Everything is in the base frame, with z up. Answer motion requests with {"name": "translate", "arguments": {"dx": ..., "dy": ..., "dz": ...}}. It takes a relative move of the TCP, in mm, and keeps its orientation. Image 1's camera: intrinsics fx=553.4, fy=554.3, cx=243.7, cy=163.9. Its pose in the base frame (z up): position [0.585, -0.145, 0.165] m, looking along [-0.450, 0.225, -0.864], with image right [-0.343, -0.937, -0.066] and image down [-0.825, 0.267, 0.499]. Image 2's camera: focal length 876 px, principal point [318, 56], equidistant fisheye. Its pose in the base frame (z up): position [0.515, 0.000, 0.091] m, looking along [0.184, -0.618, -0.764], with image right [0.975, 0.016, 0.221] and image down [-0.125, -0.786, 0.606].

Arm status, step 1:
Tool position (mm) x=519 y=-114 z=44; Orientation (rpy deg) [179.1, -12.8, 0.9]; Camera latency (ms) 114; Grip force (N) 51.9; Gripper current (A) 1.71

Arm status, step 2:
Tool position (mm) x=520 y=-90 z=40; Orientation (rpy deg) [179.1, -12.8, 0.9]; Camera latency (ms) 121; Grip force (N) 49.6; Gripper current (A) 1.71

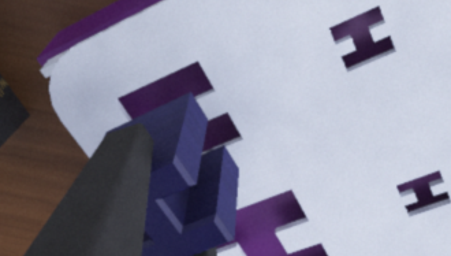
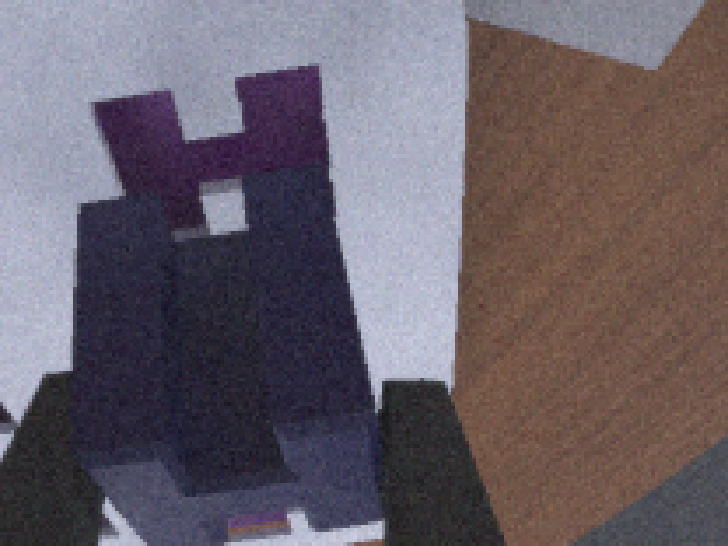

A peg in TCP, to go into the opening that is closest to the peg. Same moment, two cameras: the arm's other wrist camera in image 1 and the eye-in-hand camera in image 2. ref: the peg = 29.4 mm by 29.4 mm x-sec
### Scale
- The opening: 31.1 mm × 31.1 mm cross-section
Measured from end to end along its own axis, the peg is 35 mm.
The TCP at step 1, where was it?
x=519 y=-114 z=44

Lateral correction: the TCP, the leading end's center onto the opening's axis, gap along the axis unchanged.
{"name": "translate", "arguments": {"dx": 1, "dy": 0, "dz": 0}}
